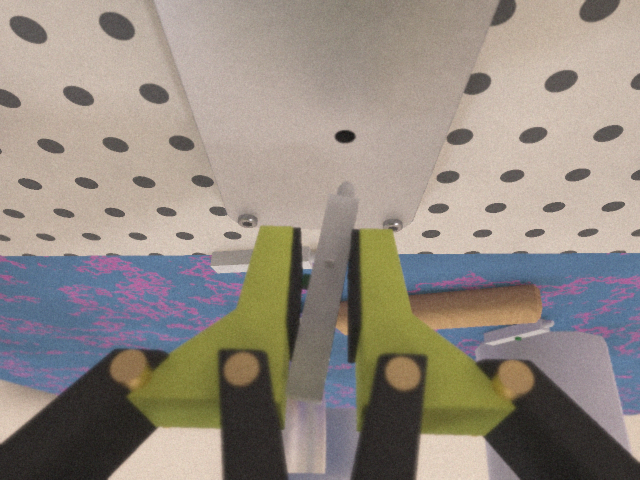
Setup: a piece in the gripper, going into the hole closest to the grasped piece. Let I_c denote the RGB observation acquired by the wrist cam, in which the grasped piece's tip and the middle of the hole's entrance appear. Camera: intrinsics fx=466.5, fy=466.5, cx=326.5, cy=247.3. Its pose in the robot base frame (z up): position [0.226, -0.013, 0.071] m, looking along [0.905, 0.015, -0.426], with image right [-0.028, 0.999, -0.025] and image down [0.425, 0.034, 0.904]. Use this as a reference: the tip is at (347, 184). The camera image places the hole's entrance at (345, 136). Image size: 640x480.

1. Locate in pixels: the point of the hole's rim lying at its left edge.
(335, 136)
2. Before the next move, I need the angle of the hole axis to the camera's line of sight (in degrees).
51.4°
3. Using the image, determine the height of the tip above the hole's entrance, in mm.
11.7 mm
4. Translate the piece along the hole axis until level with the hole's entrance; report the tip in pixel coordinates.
(348, 136)
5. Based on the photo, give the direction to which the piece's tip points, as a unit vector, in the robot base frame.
[-0.02, 0.17, -0.99]
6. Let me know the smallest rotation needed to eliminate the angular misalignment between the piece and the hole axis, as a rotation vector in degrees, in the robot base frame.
[-10, -1, 0]
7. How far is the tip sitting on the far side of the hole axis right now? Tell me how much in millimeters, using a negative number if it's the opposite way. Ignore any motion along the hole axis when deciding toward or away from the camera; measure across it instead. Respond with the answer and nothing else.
-0.1
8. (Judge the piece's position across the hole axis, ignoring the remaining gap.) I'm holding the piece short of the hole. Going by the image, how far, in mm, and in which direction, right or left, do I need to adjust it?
0.6 mm, left
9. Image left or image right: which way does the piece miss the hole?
Image right
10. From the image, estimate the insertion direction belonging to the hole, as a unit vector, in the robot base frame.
[0.00, 0.00, -1.00]
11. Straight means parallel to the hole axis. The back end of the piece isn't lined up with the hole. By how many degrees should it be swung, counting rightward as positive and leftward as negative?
+9.6°
